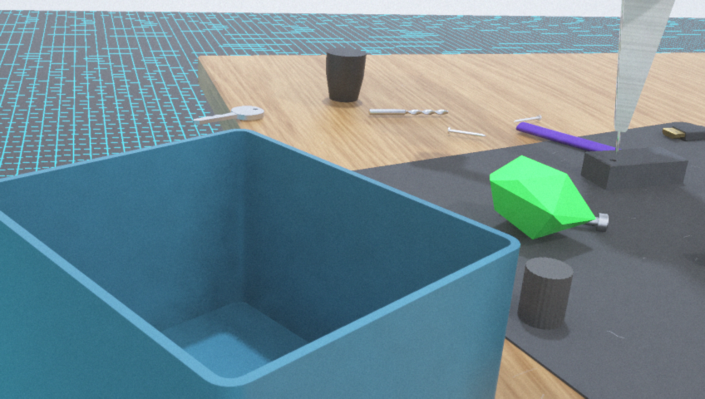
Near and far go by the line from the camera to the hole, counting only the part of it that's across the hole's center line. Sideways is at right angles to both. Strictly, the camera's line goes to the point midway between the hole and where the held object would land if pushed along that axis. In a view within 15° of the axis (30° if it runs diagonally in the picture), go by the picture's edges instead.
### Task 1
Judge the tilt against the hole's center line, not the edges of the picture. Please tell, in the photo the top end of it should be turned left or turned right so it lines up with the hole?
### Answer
right

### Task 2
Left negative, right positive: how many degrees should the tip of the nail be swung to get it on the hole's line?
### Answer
-4°

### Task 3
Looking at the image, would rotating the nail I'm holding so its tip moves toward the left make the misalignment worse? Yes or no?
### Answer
No

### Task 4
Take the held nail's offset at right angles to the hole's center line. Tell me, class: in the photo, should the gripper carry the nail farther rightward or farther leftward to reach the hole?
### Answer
It should carry it farther leftward.
